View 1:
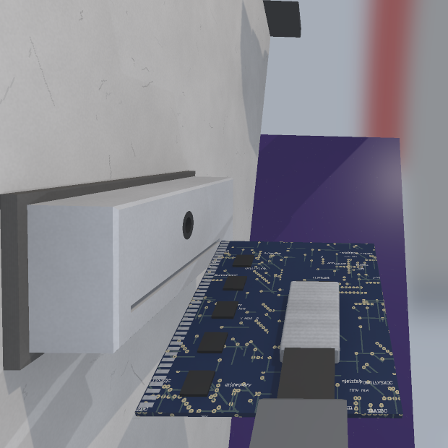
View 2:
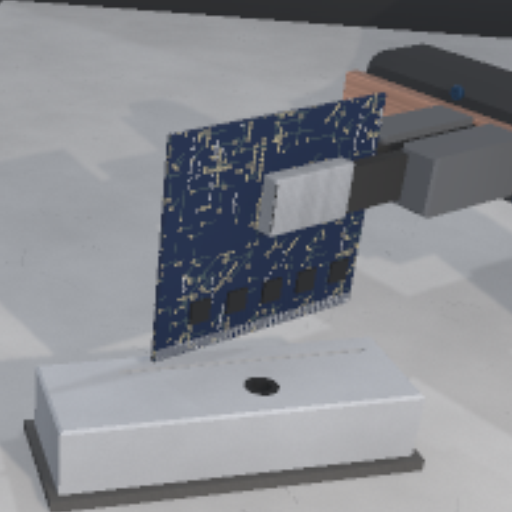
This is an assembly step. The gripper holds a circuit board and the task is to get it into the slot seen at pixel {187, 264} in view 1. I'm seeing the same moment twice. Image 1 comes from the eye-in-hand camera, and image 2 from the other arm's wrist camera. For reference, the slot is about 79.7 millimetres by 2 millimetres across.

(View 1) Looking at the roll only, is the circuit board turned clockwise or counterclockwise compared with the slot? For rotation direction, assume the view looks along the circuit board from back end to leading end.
Counterclockwise

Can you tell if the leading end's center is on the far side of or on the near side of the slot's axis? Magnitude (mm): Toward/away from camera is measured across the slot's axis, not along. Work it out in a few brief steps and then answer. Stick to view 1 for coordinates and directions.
View 1: leading end at [189, 304], slot at [187, 264]
View 2: leading end at [254, 330], slot at [244, 360]
Let g be the gap along the axis, d the offset away from view 1's camera, and s the offset downward in view 1
s ≈ 13.8 mm
In view 1 it looks 2.1 mm out along the axis: 0.94 g + 0.34 d - 0.02 s = 2.1
In view 2 it looks 1.9 mm across the axis (right is positive): -1.0 d - 0.06 s = 1.9
Solving: g = 3.5 mm, d = -2.7 mm
=> Near side, 2.7 mm

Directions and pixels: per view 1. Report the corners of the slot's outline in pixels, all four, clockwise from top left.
[133, 303], [219, 238], [218, 242], [133, 310]

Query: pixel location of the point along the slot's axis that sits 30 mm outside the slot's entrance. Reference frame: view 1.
[268, 266]

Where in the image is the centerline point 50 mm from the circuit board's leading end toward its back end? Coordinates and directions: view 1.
[330, 306]

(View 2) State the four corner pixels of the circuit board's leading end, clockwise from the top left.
[155, 359], [341, 301], [344, 303], [158, 361]

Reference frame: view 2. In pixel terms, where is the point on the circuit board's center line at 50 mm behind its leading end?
[274, 179]

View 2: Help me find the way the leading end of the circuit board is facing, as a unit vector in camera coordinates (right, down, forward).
[-0.03, 0.83, 0.55]

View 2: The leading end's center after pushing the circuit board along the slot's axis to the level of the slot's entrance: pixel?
[253, 339]

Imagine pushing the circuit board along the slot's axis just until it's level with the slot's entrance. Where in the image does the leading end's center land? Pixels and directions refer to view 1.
[179, 304]
